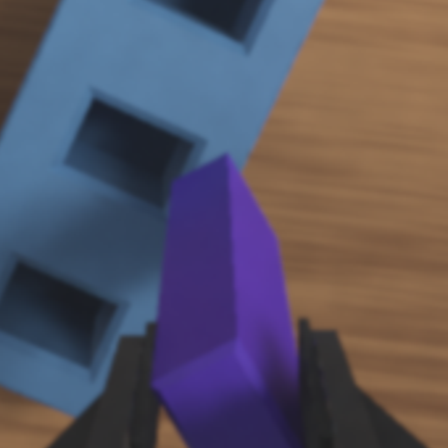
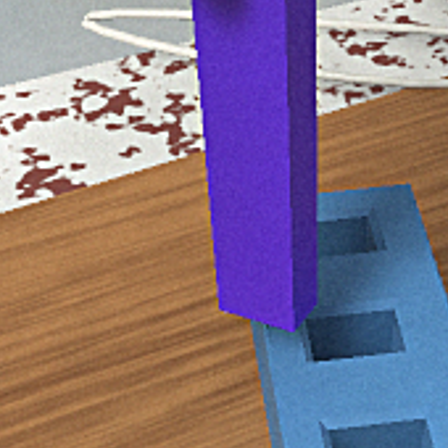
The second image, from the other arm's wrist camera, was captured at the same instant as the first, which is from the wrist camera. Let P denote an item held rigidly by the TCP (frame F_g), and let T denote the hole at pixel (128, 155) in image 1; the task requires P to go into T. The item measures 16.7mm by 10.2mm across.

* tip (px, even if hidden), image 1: [224, 208]
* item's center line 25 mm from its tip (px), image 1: [226, 257]
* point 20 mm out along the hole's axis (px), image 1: [126, 176]
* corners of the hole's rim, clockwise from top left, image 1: [92, 97], [196, 144], [164, 212], [61, 165]
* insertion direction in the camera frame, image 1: [-0.03, -0.14, 0.99]
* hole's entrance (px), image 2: [354, 329]
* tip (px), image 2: [268, 310]
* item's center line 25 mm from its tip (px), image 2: [263, 196]
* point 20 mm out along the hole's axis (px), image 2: [357, 250]
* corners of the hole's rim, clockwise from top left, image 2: [304, 313], [394, 303], [407, 345], [313, 356]
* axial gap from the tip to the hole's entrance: 8 mm
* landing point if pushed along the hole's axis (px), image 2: [270, 338]
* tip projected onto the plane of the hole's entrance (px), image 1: [222, 199]
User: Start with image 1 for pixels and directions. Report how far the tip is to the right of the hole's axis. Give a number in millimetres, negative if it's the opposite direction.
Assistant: 16
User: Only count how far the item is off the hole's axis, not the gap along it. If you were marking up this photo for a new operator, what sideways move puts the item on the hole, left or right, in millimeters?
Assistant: Left, 16 mm
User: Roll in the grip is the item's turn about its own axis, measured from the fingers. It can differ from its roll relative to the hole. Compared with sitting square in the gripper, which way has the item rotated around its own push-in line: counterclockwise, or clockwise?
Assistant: It has rotated counterclockwise, by 27.1 degrees.
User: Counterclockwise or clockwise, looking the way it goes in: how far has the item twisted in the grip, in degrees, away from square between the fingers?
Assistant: counterclockwise, 27.1 degrees
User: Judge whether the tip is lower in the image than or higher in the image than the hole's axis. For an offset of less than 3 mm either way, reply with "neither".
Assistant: lower
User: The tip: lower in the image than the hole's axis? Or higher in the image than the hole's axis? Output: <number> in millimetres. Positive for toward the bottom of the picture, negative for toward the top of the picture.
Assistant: 8
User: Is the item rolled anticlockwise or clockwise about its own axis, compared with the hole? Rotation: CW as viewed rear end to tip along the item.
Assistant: clockwise
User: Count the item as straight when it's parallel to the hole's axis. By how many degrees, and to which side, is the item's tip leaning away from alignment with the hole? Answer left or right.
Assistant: 3.0 degrees, right
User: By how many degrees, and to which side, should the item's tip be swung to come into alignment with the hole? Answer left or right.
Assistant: 3.0 degrees, left
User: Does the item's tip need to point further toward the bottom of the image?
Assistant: Yes
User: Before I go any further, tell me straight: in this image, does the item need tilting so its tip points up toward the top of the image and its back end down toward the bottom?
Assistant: No
